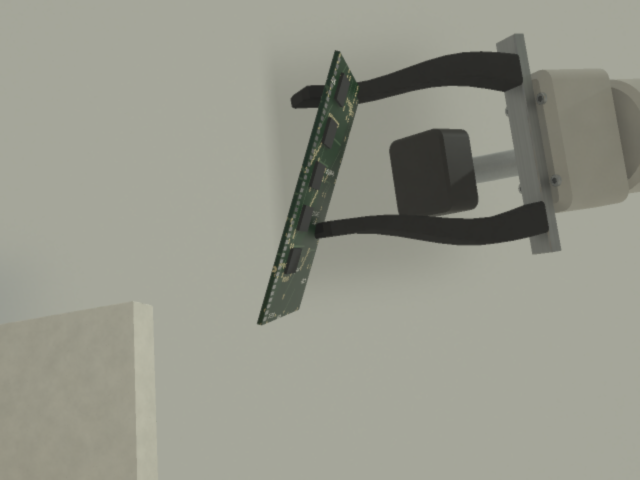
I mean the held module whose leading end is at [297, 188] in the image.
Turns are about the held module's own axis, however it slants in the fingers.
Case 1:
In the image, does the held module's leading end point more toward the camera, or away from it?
Toward
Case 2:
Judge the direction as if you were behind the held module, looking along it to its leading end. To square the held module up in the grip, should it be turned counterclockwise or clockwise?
Clockwise
